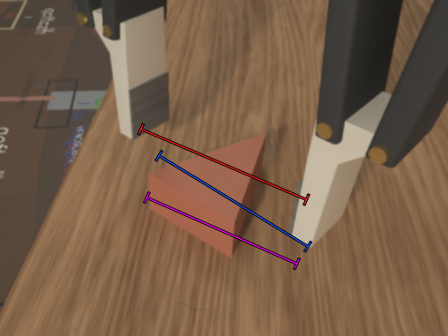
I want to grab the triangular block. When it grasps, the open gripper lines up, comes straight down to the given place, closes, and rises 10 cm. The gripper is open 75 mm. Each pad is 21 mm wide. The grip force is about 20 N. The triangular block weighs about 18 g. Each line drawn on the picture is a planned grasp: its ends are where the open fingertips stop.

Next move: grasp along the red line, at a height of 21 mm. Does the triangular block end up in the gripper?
No.
